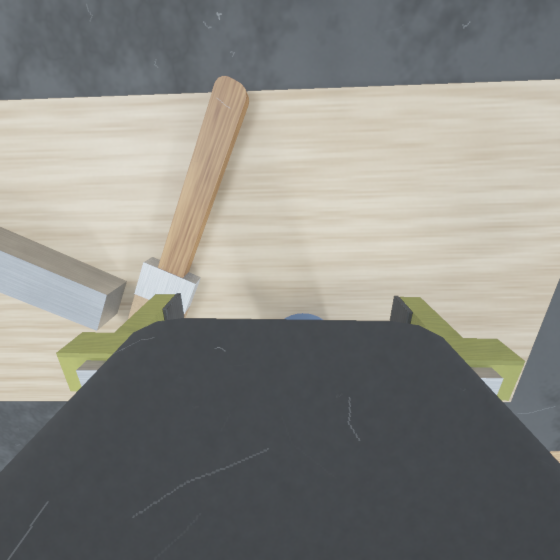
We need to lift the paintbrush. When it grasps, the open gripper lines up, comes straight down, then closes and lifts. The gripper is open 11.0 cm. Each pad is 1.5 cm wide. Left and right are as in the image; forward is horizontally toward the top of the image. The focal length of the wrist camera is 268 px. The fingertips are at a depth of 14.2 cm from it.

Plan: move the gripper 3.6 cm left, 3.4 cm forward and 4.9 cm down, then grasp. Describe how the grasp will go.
It's held firmly, and lifts cleanly.
